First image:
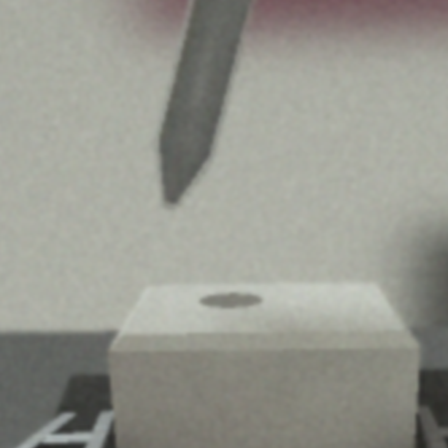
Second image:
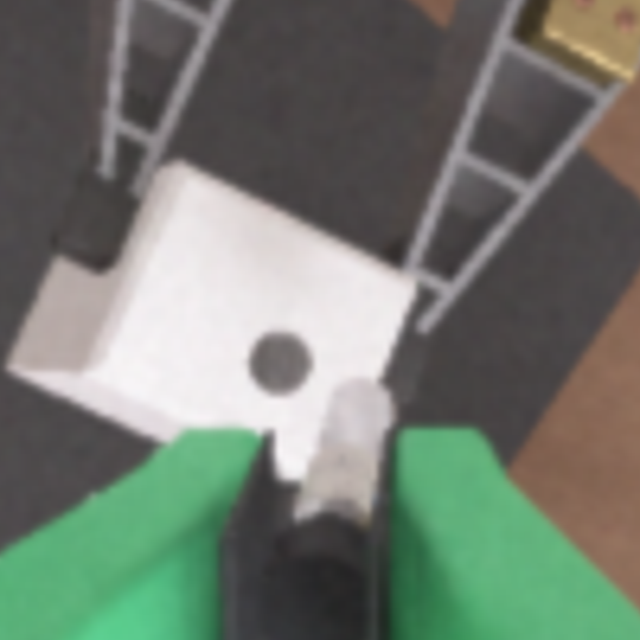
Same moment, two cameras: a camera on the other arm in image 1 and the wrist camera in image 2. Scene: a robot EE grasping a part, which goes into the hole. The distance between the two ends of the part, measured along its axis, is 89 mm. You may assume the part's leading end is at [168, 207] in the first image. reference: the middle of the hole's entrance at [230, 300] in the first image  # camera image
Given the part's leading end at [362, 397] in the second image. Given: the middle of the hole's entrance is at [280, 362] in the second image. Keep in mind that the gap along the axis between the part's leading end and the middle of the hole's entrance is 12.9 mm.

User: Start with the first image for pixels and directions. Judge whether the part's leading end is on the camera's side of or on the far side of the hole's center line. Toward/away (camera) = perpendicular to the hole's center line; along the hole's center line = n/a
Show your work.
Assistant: The first image: tip at [168, 207], hole at [230, 300]
The second image: tip at [362, 397], hole at [280, 362]
Let g be the gap along the axis, d the offset away from the first image's camera, and s the offset to the right in the first image
s ≈ -8.1 mm
In the first image it looks 12.9 mm out along the axis: 0.97 g + 0.23 d + 0.01 s = 12.9
In the second image it looks 4.4 mm across the axis (down is positive): 0.95 d - 0.32 s = 4.4
Solving: g = 12.9 mm, d = 1.9 mm
=> far side
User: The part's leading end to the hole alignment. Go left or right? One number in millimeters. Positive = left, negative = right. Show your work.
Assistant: Tip at [168, 207], hole at [230, 300]
Gap along the axis ≈ 12.9 mm
Pushed straight in, it lands at [174, 298]
Its miss has a component of 56.7 px left
Scale that way ≈ 6.96 px/mm
Offset = 56.7 / 6.96 = 8.1 mm
=> -8.1
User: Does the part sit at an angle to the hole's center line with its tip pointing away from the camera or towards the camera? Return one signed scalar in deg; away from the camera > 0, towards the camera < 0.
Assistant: -19
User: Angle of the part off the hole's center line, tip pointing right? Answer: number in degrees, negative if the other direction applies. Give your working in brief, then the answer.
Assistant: Tip at [168, 207]
20 mm back along its center line: [205, 66]
If it were straight, that would be at [159, 48]
The difference has a component of 45.0 px right
At about 7.54 px/mm, that's 45.0 / 7.54 = 6.0 mm
Its tail end leans asin(6.0 / 20) = 17° that way, so its tip points left
=> -17
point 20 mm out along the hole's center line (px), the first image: [226, 153]
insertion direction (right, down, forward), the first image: [0.01, 0.92, 0.39]
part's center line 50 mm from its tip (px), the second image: [341, 495]
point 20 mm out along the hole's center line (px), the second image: [329, 363]
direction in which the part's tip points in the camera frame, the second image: [0.00, 0.00, 1.00]
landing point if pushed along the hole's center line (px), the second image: [329, 395]
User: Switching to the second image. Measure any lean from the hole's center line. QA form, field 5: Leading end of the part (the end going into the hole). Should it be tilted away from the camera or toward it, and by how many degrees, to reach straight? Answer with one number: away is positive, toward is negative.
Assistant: -23°
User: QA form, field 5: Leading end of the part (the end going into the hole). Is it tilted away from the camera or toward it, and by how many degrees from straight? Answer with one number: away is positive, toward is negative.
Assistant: 23°
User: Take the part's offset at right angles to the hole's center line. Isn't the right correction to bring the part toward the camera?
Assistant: Yes
